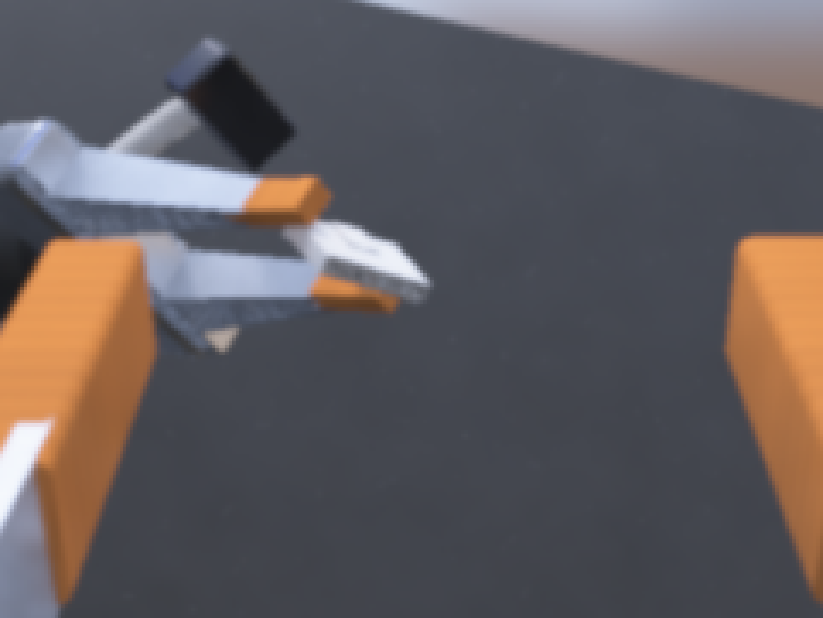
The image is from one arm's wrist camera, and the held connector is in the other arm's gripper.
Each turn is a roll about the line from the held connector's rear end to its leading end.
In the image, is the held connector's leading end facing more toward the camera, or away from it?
Toward
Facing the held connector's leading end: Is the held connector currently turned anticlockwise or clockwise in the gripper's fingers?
Anticlockwise
